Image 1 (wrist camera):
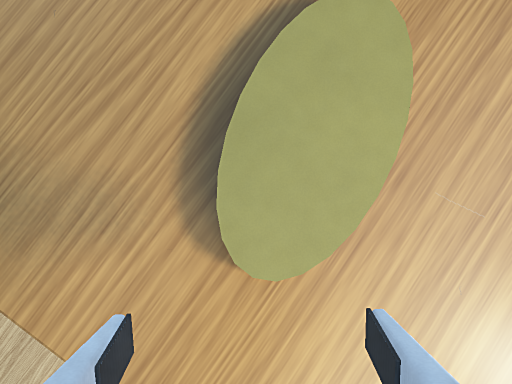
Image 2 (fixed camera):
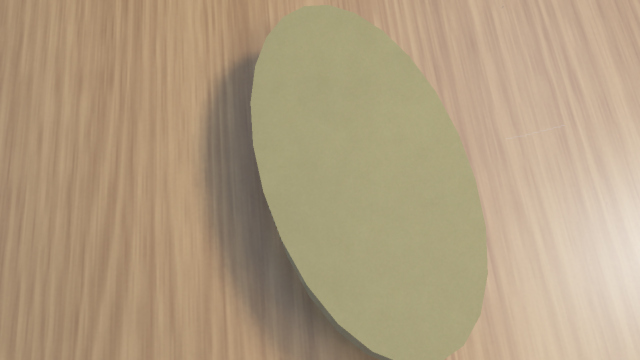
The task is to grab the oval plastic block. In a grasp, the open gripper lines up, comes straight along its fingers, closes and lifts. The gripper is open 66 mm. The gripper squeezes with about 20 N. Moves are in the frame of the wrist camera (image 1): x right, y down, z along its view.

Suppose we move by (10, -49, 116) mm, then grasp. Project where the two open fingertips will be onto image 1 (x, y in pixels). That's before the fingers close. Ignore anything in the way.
(210, 175) and (329, 172)

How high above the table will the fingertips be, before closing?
22 mm

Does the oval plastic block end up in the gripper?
No.

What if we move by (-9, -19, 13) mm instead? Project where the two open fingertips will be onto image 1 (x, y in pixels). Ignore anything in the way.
(116, 260) and (327, 255)

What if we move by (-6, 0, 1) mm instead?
(111, 331) and (341, 326)

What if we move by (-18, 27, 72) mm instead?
(138, 339) and (285, 336)

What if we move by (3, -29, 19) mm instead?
(157, 226) and (358, 221)

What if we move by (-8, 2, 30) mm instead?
(133, 310) and (320, 306)

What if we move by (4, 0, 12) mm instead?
(155, 320) and (368, 315)

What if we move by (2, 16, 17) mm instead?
(155, 366) and (359, 361)
